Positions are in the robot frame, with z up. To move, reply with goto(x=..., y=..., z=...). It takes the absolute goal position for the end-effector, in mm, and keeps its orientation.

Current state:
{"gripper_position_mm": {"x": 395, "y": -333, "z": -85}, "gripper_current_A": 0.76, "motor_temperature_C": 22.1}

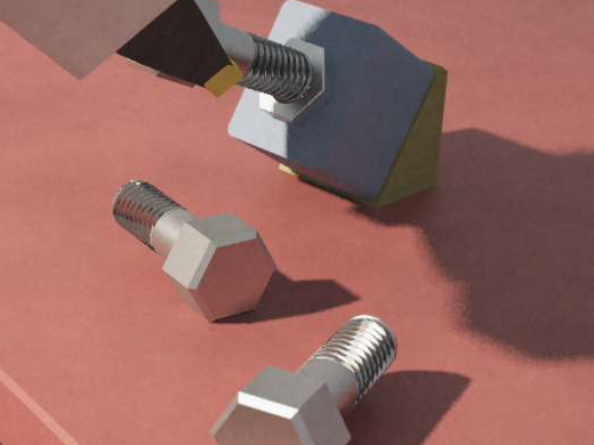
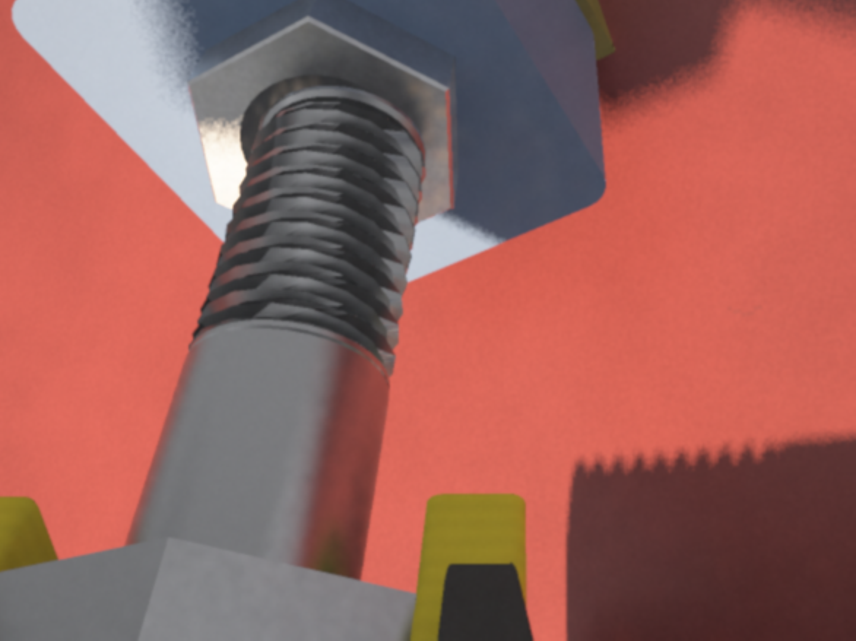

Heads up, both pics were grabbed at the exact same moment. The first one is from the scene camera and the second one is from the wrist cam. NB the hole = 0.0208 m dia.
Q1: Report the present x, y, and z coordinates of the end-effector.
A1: {"x": 395, "y": -333, "z": -85}
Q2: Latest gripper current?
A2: 0.76 A
